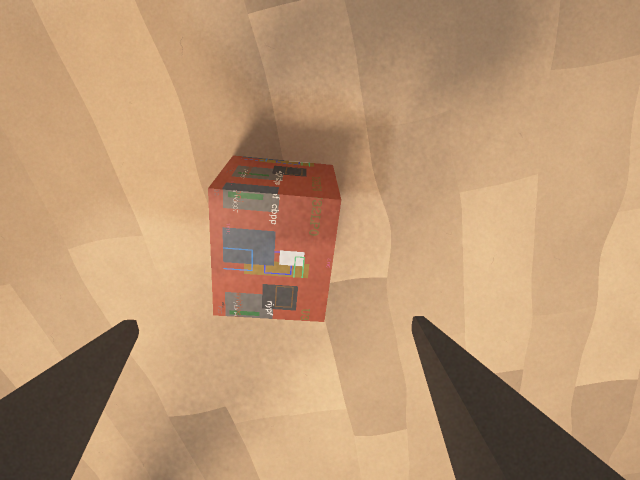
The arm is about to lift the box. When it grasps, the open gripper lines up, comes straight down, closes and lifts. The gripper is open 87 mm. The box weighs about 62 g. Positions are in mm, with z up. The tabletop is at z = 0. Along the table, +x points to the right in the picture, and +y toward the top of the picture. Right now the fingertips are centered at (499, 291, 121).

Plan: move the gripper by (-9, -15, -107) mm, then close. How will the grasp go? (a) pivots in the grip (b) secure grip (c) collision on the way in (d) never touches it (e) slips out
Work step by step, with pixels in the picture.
Open fingertips: (203, 225) and (347, 225)
Their height above the table: 14 mm
Way in: clear.
The fingers overlap it by 45 mm from their tips.
Width at the pads: 61 mm
Once gripped, the pads press on it about 5° from head-on.
Weight: about 62 g
Center of mass: (276, 235), 1 mm horizontally from the middle of where it's gripped
The pads can hold that.
Answer: b
